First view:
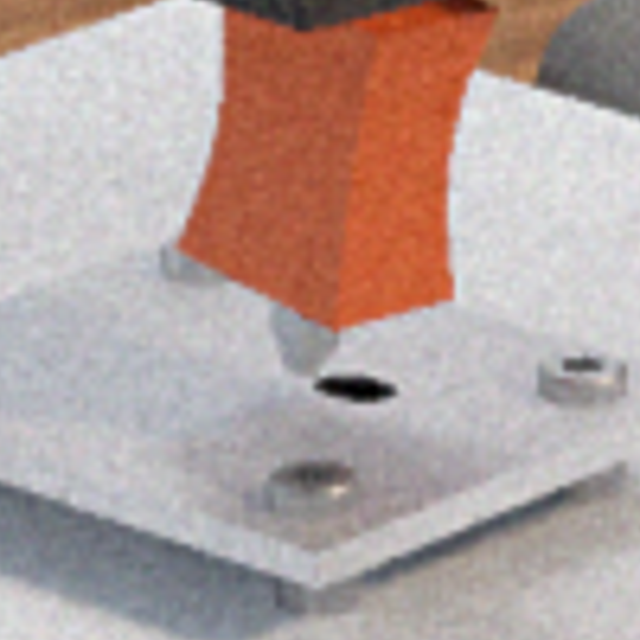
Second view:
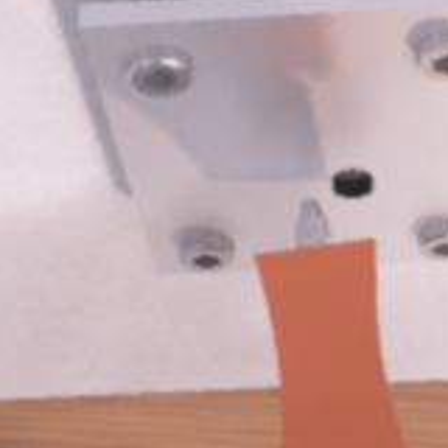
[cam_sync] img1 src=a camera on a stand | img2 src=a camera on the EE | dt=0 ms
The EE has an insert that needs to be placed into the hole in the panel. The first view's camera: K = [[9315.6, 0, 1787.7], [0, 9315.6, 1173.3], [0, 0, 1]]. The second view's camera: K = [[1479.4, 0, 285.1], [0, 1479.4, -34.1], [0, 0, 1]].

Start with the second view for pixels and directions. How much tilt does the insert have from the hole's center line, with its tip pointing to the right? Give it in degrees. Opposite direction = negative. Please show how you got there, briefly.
Tip at [309, 203]
10 mm back along its center line: [324, 314]
If it were straight, that would be at [312, 309]
The difference has a component of 11.9 px to the right
At about 11.96 px/mm, that's 11.9 / 11.96 = 1.0 mm
Its tail end leans asin(1.0 / 10) = 6° that way, so its tip points to the left
Answer: -6
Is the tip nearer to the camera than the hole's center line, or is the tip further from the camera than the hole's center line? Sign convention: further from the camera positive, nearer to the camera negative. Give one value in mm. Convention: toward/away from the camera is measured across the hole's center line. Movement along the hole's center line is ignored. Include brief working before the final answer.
The second view: tip at [309, 203], hole at [352, 184]
The first view: tip at [300, 371], hole at [356, 388]
Let g be the gap along the axis, d the offset away from the second view's camera, and s the offset to the right in the second view
s ≈ -3.9 mm
In the second view it looks 1.5 mm out along the axis: 0.87 g + 0.5 d + 0.01 s = 1.5
In the first view it looks 1.0 mm out along the axis: 0.93 g - 0.27 d + 0.25 s = 1.0
Solving: g = 2.0 mm, d = -0.4 mm
Answer: -0.4
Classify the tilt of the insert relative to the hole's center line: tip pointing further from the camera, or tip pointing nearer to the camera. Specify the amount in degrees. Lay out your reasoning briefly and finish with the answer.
If it were straight, the insert would be seen about 61° from end-on
It's seen about 69° from end-on
Its tail end leans 69 - 61 = 8° further from the camera, so its tip points nearer to the camera
Answer: nearer, 8°
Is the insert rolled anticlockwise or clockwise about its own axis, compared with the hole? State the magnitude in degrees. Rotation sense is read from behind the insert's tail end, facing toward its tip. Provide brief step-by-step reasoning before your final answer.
Across its tip, its midline runs from [301, 204] to [316, 202]
Matched to the hole, that would run from [301, 204] to [316, 202]
So it's rolled about 0°
Answer: 0°
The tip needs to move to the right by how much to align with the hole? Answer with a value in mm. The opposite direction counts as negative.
3.9
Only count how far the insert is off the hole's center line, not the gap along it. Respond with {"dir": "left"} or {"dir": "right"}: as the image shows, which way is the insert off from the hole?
{"dir": "left"}
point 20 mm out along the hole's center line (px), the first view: [343, 63]
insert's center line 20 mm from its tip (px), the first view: [347, 51]
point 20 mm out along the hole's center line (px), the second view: [363, 402]
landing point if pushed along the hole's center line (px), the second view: [308, 182]
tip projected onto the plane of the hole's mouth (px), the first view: [301, 404]
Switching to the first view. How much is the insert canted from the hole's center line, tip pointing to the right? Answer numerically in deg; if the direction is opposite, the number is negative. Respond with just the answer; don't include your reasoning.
-10
